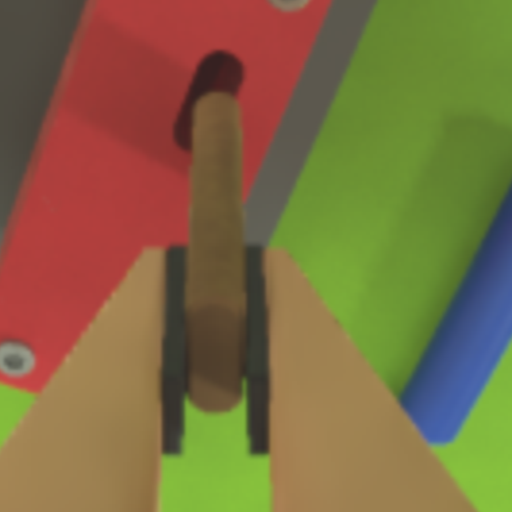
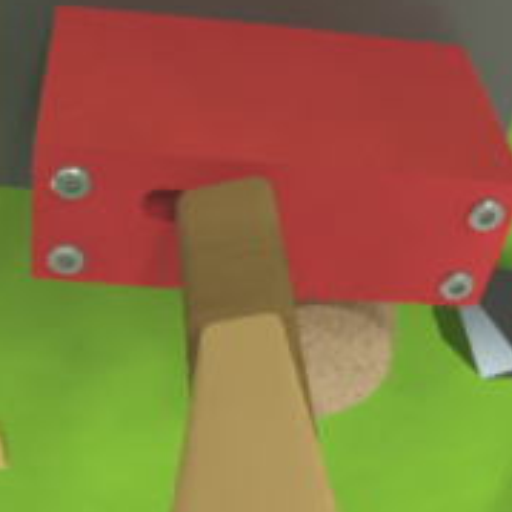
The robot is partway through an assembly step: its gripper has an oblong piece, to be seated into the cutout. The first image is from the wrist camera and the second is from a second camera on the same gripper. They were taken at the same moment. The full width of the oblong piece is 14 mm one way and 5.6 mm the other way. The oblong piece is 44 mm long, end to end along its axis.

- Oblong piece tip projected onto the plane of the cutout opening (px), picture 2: (223, 194)
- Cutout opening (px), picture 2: (190, 207)
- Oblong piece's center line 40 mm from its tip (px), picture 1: (215, 333)
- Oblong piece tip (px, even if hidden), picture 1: (217, 141)
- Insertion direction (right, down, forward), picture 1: [0.00, -0.31, 0.95]
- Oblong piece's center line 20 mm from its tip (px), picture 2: (236, 297)
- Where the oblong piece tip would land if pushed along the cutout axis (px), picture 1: (217, 140)
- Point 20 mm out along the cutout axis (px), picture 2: (195, 308)

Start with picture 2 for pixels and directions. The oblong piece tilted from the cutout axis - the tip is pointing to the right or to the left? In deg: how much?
Left, 2°

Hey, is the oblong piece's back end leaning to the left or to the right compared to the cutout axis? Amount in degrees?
Right, 2°
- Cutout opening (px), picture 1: (208, 102)
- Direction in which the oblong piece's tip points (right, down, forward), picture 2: [-0.03, -0.62, 0.78]

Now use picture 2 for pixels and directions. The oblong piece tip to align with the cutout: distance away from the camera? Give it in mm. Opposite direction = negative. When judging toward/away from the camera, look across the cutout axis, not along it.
1.9

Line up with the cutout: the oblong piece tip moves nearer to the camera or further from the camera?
Further
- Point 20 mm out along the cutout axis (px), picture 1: (207, 179)

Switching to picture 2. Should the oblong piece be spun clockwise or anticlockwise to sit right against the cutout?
clockwise

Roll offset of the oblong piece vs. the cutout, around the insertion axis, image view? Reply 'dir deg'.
ccw 20
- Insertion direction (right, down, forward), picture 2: [0.00, -0.62, 0.79]
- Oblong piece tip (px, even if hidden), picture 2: (223, 195)

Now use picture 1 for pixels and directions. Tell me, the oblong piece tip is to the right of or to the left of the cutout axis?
Right
